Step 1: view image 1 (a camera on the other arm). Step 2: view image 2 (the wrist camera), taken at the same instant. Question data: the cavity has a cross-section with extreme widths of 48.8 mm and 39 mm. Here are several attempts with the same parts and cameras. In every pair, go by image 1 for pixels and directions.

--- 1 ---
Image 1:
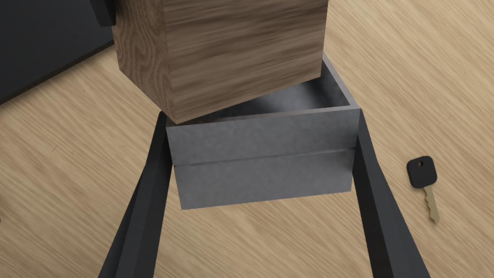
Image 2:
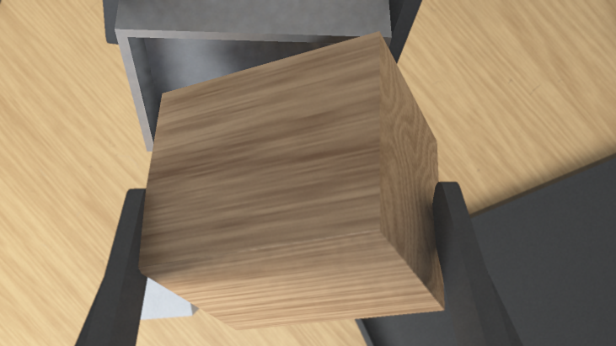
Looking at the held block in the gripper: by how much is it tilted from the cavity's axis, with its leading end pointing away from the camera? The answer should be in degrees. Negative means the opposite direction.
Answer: -0.1
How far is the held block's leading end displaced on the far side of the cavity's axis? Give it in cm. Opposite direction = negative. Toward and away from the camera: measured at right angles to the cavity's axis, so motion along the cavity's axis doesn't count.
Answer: -0.07
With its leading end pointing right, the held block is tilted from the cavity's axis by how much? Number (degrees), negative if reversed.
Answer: -3.0
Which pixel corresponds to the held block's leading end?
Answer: [218, 73]
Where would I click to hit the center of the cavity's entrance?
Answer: [255, 81]
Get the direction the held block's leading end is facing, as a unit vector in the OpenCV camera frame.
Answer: [-0.01, 0.82, 0.57]

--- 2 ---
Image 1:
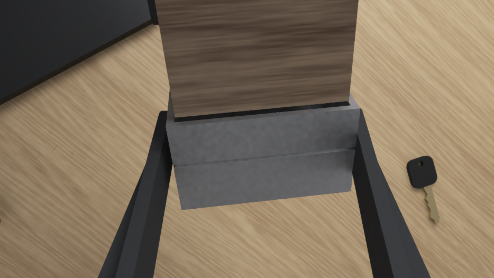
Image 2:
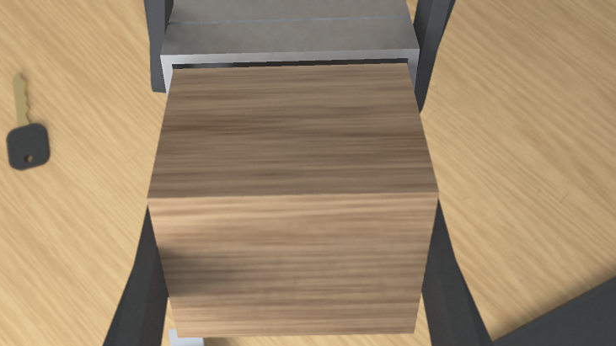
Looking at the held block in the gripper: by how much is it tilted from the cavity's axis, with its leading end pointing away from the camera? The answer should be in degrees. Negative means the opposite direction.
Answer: 0.0
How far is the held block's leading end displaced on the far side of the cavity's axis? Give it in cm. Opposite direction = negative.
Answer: 0.00
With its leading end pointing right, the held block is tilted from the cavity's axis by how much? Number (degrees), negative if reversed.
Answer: 0.0
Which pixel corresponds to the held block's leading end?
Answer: [255, 78]
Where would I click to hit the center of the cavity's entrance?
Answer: [255, 81]
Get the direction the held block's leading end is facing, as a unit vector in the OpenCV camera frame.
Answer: [0.04, 0.82, 0.57]

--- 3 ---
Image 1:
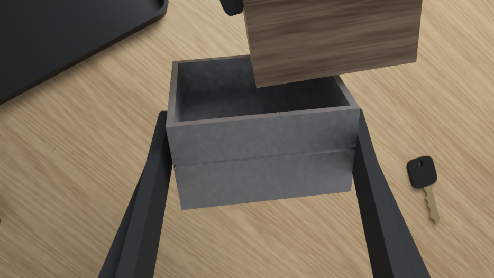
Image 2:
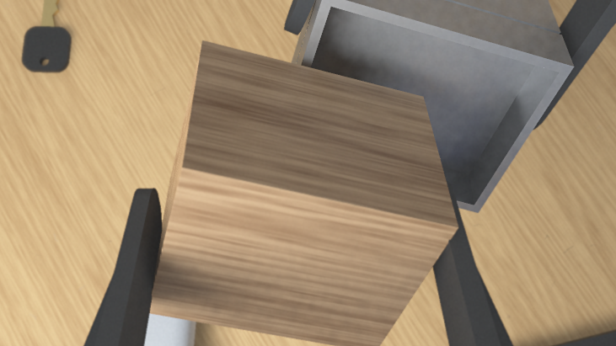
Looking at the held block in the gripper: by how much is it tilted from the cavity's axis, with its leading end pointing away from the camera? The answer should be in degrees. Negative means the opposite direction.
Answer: 2.5
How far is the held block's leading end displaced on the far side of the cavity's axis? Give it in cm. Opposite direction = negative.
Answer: 1.61
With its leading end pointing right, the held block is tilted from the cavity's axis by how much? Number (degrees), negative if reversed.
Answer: 5.1
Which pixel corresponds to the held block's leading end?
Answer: [322, 48]
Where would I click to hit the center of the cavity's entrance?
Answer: [255, 81]
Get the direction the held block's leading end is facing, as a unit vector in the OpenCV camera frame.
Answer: [0.13, 0.79, 0.59]

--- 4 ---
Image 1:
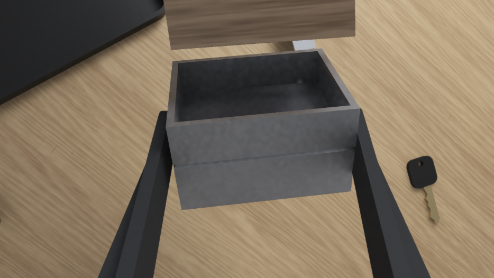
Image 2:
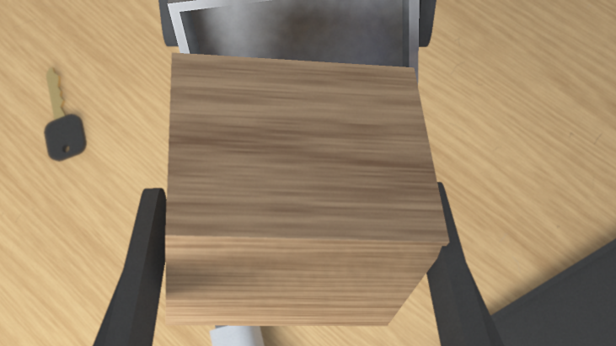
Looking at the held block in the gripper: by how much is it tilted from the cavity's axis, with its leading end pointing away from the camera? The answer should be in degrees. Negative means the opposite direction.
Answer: -15.7
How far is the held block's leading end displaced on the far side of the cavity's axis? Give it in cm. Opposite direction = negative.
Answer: 0.25
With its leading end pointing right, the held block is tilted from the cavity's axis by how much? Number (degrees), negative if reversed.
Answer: 2.8
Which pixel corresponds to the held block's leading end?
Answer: [269, 35]
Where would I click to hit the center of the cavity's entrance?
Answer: [255, 81]
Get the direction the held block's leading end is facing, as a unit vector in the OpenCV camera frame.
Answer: [0.09, 0.94, 0.32]

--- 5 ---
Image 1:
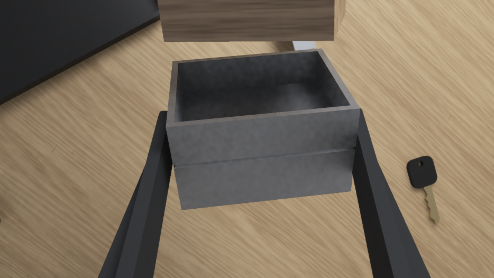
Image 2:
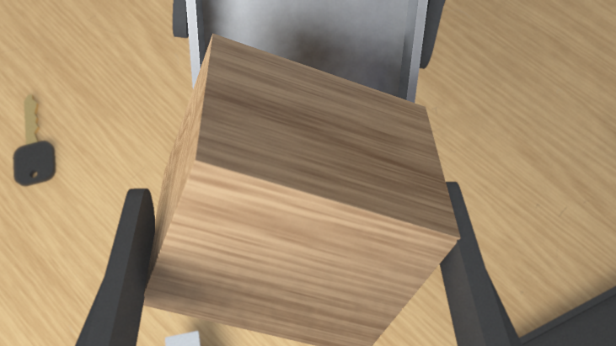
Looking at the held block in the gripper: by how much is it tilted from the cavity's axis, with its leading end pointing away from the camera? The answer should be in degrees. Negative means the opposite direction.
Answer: -8.5
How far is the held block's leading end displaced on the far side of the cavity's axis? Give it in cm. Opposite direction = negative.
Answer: 0.89
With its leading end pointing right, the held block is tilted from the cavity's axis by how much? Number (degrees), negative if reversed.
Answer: 1.4
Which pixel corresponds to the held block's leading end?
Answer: [261, 26]
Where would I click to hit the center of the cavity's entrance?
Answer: [255, 81]
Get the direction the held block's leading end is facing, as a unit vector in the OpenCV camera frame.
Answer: [0.07, 0.89, 0.44]

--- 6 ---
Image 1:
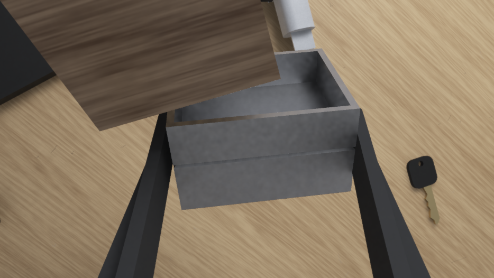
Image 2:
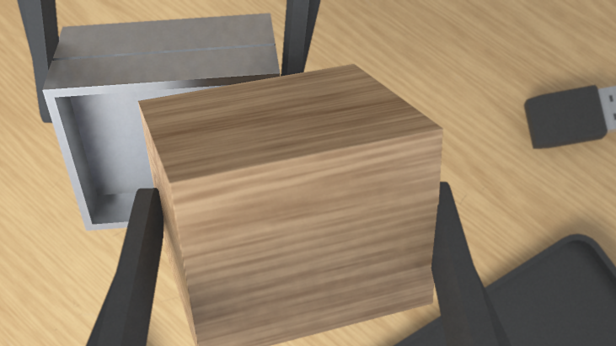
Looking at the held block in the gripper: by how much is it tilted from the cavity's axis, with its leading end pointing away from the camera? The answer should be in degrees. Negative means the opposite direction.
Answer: 12.6
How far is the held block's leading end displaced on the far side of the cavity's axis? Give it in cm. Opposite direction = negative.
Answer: -0.62
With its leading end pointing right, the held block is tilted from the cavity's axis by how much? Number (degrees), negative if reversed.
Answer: 12.8
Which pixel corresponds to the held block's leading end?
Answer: [186, 61]
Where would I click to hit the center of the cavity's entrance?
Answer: [255, 81]
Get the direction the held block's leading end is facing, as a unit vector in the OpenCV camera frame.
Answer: [0.24, 0.64, 0.73]
